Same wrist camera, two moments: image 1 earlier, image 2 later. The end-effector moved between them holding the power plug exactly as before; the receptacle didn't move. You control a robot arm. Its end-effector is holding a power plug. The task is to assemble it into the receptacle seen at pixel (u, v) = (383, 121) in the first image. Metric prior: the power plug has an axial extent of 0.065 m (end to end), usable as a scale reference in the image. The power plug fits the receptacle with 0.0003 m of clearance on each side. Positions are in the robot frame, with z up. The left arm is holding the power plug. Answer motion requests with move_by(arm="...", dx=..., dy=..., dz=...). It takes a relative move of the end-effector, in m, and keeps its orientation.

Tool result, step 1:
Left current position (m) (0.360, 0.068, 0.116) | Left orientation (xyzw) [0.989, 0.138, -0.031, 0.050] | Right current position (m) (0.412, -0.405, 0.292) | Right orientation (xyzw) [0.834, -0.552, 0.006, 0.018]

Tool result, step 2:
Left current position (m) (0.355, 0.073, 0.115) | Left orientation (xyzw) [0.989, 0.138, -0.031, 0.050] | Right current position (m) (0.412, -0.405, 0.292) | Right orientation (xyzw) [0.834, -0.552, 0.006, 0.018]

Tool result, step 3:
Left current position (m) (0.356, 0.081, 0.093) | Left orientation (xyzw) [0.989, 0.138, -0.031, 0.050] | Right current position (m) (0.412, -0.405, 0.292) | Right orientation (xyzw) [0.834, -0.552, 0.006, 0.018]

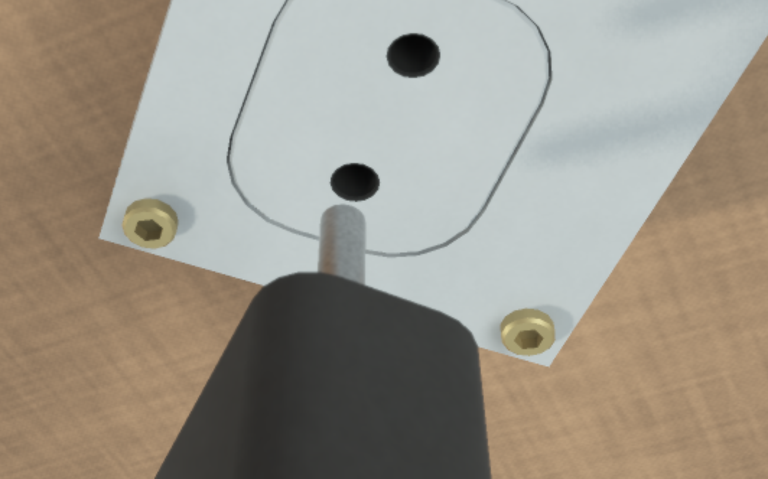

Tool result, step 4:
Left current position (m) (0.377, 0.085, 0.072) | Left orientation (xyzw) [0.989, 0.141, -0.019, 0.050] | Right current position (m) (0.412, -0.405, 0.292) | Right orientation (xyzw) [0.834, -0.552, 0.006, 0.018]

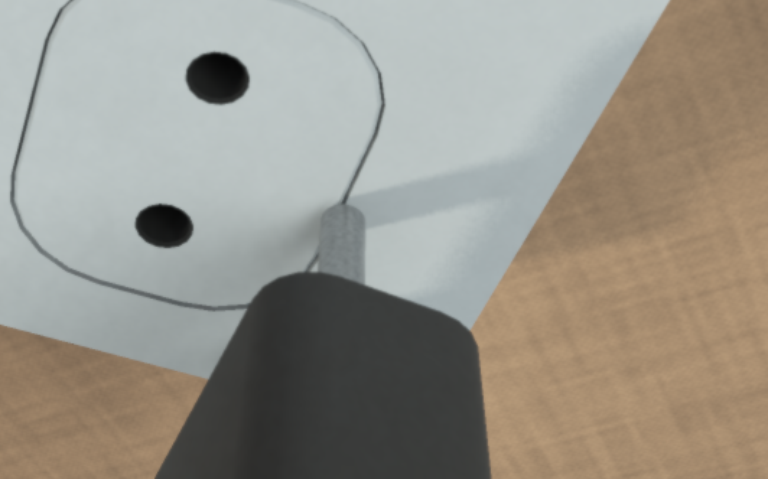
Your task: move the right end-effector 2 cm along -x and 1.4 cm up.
move_by(arm="right", dx=-0.020, dy=0.000, dz=0.014)
